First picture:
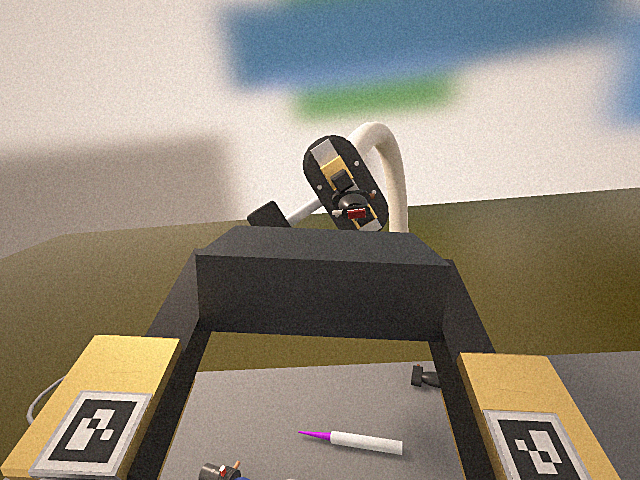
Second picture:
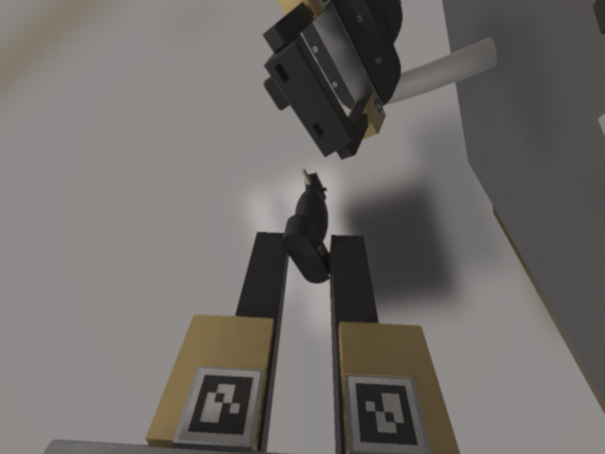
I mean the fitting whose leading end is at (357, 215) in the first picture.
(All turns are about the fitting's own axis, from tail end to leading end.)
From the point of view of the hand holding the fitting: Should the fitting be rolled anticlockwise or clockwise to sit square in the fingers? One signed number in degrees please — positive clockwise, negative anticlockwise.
26
